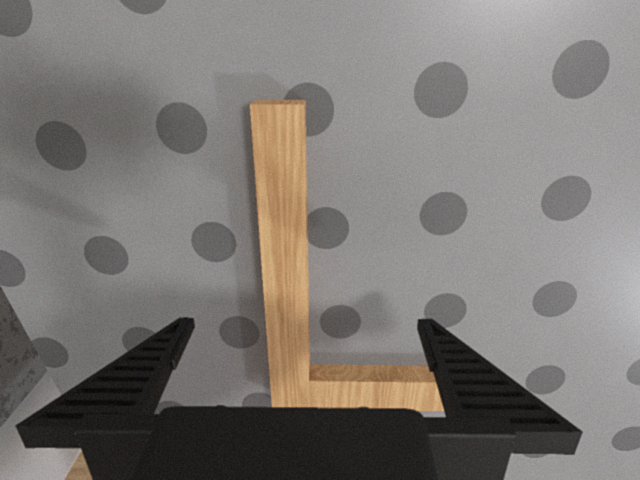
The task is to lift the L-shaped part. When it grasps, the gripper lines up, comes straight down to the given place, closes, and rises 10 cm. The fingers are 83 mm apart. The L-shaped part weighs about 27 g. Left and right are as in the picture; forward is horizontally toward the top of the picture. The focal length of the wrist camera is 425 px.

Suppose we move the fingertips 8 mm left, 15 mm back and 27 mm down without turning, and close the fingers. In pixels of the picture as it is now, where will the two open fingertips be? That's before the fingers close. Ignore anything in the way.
[198, 311] and [384, 312]

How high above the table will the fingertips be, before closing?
7 mm

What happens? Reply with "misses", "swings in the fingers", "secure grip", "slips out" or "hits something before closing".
secure grip
